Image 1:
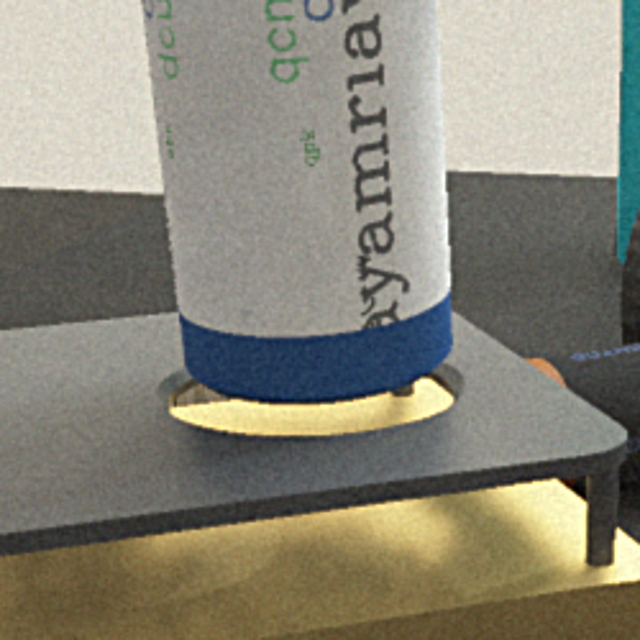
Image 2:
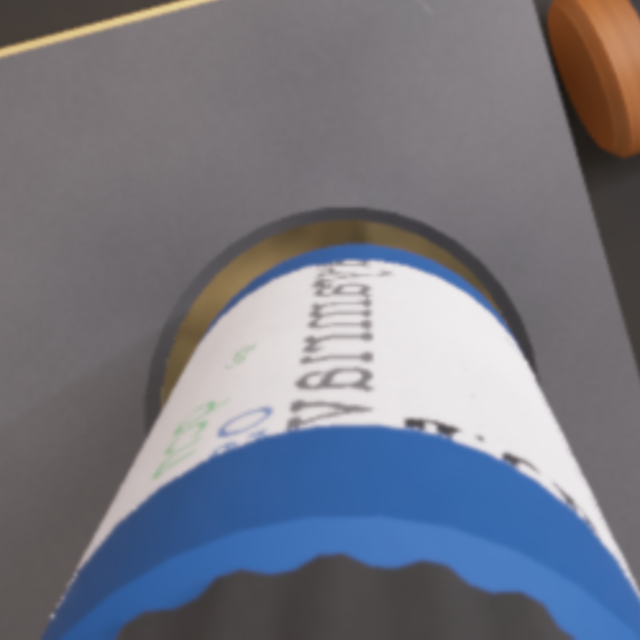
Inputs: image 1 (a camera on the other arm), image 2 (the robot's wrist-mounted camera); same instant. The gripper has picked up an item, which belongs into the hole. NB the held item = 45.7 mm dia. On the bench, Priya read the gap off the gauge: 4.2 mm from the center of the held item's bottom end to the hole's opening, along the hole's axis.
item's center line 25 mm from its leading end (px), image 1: (307, 217)
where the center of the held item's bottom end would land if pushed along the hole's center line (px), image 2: (356, 407)
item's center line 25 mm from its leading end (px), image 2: (356, 499)
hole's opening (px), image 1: (311, 386)

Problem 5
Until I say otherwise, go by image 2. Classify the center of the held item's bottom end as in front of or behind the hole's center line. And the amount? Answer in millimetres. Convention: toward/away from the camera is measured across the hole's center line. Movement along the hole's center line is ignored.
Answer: 0.3 mm behind
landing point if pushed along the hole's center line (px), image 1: (320, 385)

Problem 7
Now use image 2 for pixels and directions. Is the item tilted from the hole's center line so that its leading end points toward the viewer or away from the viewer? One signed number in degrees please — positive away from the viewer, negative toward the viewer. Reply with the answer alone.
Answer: -2.5
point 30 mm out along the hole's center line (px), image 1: (304, 210)
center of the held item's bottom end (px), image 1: (319, 362)

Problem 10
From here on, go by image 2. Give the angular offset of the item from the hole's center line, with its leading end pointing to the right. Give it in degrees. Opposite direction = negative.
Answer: 2.8

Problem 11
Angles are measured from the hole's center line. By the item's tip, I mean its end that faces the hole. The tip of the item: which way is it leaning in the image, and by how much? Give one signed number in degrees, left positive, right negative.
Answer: -2.8°
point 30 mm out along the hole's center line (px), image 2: (351, 489)
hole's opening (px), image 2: (344, 406)
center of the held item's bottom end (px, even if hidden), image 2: (358, 416)
